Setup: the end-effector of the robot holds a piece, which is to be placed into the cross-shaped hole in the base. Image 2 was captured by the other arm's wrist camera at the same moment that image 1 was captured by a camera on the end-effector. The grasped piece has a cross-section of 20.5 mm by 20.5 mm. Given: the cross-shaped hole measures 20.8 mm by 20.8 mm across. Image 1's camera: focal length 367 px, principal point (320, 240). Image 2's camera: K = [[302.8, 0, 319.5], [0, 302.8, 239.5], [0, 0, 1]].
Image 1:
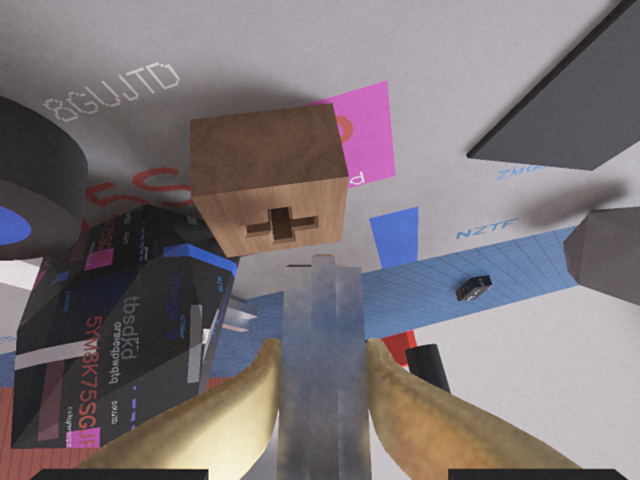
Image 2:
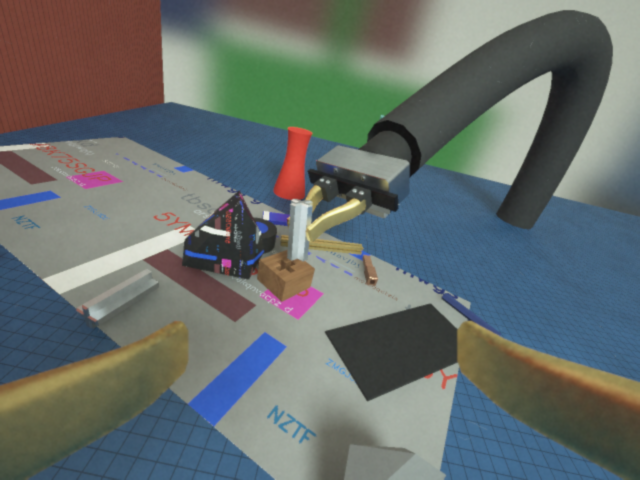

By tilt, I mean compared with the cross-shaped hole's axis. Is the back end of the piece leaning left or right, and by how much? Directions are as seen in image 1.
Left, 9°
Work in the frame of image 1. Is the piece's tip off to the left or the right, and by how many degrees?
The right, 9°
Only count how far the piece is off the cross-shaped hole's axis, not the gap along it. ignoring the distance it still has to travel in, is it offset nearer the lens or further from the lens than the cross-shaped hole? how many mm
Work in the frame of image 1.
nearer the lens, 2 mm
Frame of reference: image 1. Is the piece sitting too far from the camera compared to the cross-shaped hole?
No
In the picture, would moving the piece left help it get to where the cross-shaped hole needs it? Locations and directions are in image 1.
Yes
